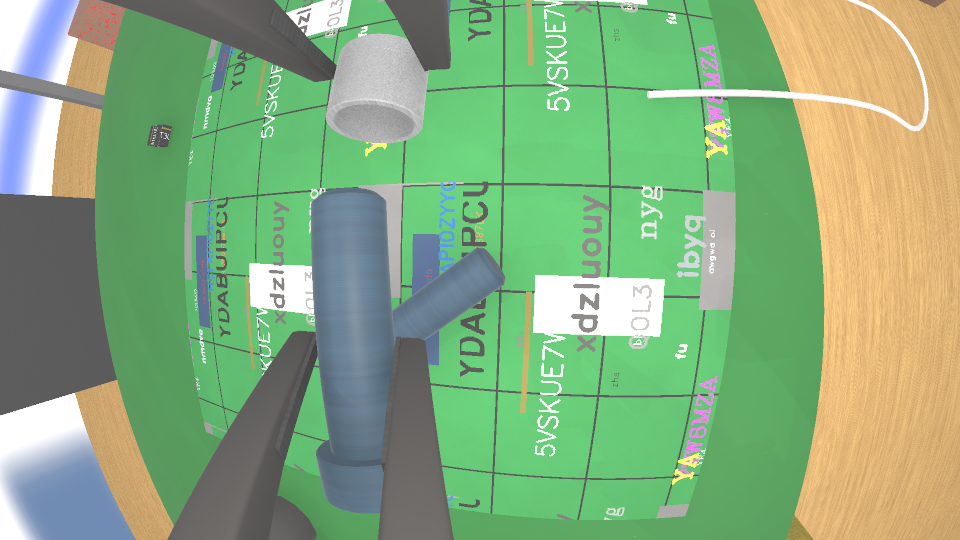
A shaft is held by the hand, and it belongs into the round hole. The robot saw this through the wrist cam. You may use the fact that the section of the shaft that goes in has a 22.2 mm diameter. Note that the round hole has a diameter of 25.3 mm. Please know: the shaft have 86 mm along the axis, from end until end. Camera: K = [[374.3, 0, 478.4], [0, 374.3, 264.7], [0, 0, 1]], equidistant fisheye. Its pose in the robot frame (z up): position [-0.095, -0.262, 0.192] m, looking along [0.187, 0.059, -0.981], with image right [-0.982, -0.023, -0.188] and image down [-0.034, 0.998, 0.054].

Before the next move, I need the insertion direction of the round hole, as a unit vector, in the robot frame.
[0.01, -0.99, -0.16]
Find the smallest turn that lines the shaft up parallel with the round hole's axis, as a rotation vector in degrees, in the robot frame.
[1, 1, -7]
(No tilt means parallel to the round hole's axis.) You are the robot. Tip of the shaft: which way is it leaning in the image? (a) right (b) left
b
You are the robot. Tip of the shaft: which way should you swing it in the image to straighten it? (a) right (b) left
a
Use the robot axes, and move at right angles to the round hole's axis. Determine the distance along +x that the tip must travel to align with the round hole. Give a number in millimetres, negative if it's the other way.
-4
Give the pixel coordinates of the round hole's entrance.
[373, 124]
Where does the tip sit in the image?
[348, 197]
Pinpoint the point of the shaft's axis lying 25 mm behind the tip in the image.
[351, 283]
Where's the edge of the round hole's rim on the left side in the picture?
[333, 119]
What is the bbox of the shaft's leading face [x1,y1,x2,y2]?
[317, 187, 379, 206]
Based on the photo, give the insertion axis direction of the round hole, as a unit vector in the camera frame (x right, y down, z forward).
[0.04, -0.99, 0.10]
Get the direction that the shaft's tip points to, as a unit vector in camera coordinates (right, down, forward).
[-0.08, -0.99, 0.10]
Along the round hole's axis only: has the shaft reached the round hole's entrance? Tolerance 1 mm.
no
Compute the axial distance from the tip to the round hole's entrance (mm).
24
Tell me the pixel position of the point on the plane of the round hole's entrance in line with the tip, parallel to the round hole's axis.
[358, 123]
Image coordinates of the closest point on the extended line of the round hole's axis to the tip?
[364, 198]
